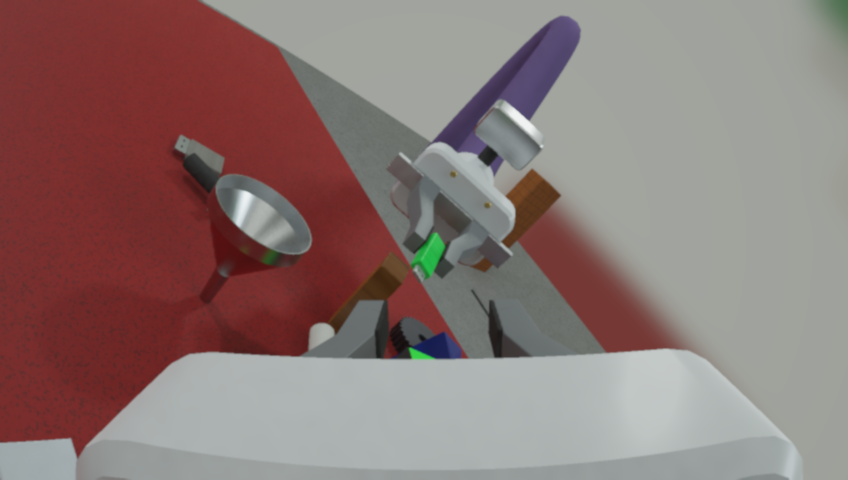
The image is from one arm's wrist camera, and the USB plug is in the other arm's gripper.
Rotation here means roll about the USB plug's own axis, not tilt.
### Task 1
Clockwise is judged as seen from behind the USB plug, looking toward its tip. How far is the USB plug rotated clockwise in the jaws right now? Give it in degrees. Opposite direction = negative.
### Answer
-18.3

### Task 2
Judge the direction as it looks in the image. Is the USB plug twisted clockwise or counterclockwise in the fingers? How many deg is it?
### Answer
18.3 degrees clockwise

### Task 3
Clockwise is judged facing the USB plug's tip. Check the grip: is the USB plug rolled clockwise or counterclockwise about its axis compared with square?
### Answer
Clockwise
